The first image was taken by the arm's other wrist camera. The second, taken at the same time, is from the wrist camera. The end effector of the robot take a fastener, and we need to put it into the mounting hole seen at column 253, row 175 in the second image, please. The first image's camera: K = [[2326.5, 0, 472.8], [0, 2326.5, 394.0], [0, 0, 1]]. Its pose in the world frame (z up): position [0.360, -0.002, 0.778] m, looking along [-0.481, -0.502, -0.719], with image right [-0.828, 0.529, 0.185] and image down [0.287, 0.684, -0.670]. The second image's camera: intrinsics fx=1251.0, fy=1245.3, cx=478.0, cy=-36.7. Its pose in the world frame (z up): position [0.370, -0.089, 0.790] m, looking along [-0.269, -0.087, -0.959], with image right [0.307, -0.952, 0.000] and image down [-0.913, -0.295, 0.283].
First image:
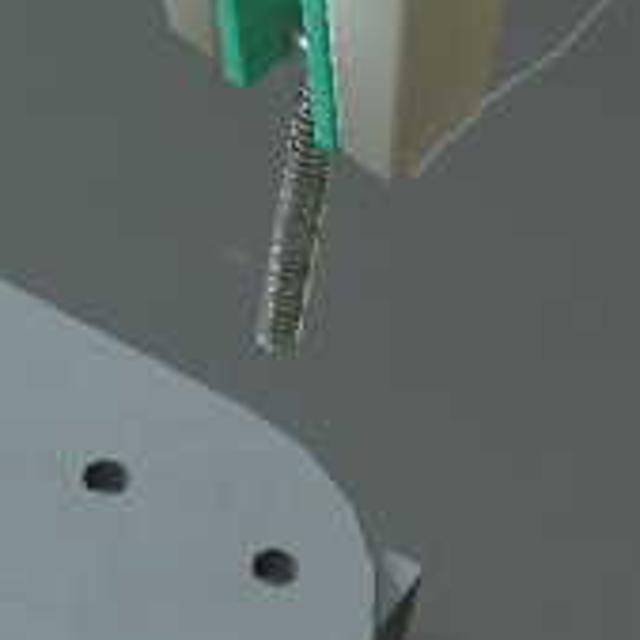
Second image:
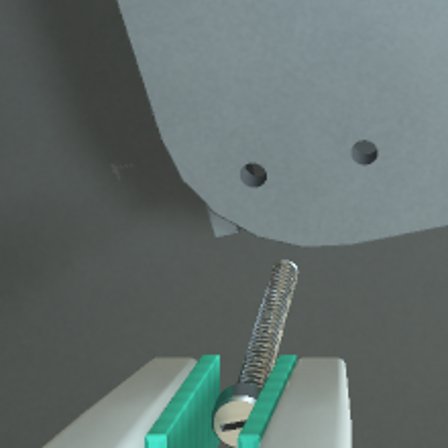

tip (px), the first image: (277, 337)
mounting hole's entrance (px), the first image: (275, 567)
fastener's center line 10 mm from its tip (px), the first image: (296, 230)
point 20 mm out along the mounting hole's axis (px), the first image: (313, 376)
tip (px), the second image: (285, 270)
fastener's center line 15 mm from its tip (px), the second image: (263, 347)
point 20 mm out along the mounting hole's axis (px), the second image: (221, 257)
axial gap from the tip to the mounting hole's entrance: 16.0 mm
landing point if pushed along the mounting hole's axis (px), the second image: (304, 203)
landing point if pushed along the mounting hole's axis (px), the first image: (249, 489)

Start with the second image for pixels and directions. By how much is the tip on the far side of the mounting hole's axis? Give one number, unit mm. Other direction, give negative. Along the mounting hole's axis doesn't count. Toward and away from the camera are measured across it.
1.6

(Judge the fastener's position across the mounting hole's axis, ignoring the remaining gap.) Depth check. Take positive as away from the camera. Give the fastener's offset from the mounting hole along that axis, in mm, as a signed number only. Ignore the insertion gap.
+1.6

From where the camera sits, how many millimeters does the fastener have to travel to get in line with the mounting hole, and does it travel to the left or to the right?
7.1 mm, to the left

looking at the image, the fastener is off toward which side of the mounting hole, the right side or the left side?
the right side
